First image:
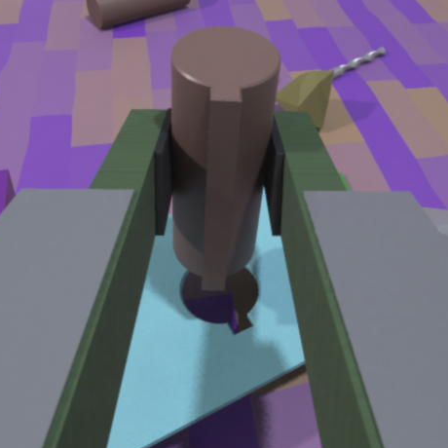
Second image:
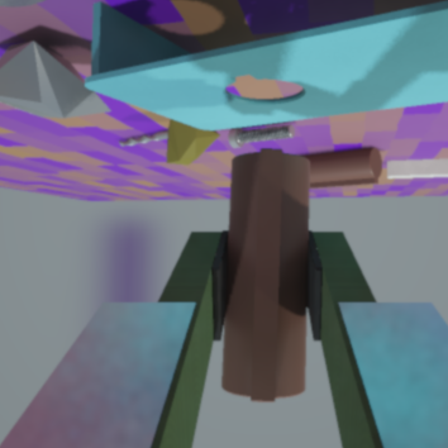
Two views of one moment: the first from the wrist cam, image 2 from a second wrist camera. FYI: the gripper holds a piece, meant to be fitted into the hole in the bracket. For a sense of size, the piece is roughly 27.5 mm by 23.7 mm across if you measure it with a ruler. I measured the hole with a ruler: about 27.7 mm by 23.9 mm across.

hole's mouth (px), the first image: (220, 287)
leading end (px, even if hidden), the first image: (214, 242)
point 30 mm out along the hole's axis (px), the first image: (221, 220)
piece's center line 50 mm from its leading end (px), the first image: (222, 109)
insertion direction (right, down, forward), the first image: [-0.04, 0.82, 0.57]
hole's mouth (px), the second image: (264, 93)
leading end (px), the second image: (271, 160)
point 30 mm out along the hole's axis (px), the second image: (264, 190)
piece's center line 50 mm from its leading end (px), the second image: (265, 331)
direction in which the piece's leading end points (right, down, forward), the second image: [0.03, -0.99, 0.15]
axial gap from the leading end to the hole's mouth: 21 mm
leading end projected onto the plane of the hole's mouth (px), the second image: (270, 92)
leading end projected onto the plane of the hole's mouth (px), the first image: (213, 288)

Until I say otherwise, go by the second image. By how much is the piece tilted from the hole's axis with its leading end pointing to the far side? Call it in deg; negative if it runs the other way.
3

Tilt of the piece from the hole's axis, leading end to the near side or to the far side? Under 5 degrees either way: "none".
none

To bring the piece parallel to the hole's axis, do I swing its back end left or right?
right

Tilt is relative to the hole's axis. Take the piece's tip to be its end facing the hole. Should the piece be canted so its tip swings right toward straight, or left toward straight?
Left

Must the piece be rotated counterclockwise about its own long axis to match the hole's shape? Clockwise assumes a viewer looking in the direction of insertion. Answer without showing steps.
yes

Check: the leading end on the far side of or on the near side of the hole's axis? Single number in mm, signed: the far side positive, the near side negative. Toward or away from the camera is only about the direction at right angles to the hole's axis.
0

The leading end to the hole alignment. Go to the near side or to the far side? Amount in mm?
0 mm
